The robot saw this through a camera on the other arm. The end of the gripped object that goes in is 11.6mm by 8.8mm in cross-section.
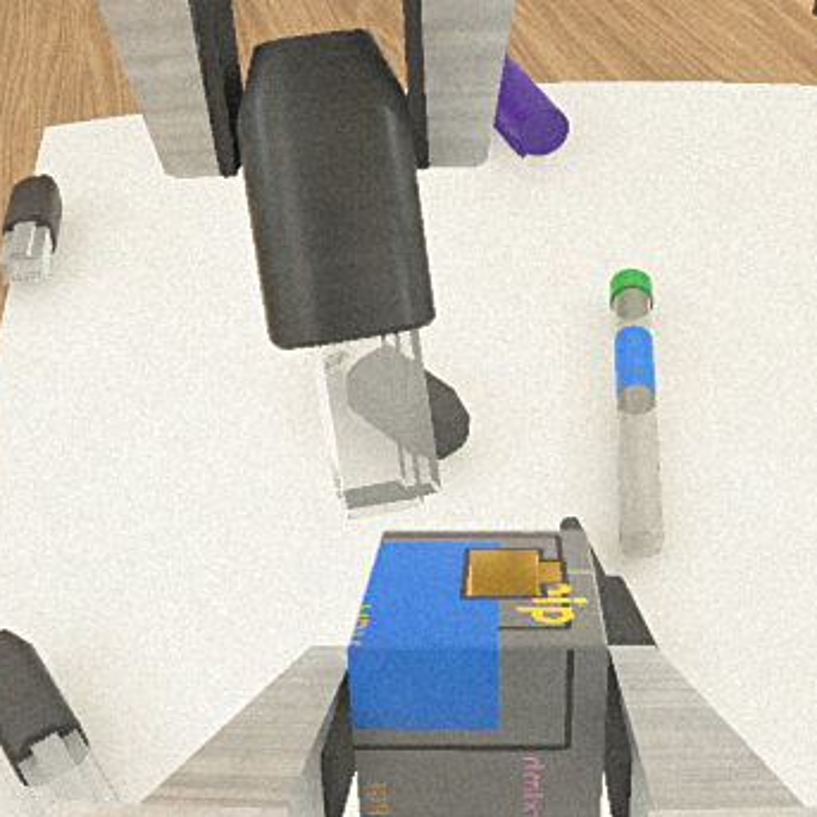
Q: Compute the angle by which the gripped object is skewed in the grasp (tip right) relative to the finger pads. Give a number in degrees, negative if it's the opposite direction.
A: 7
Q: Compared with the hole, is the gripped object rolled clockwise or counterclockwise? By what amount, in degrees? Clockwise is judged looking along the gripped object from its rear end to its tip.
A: counterclockwise, 15 degrees
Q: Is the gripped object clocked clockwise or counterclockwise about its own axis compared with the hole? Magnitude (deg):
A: counterclockwise, 15 degrees
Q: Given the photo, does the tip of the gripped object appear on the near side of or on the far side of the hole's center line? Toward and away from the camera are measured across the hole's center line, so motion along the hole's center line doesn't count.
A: near side
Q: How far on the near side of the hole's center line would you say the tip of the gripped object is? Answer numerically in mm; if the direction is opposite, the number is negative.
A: 10
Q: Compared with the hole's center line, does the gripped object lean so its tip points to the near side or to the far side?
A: near side
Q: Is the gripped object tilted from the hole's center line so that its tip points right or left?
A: right
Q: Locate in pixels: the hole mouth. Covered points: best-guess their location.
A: (503, 571)
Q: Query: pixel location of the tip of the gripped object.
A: (376, 498)
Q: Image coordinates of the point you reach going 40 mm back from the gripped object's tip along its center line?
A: (311, 49)
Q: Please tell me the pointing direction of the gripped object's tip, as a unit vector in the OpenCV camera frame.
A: [0.12, 0.93, 0.33]
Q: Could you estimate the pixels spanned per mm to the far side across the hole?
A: 3.8
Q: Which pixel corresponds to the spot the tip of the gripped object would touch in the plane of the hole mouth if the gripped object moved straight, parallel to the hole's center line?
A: (382, 616)
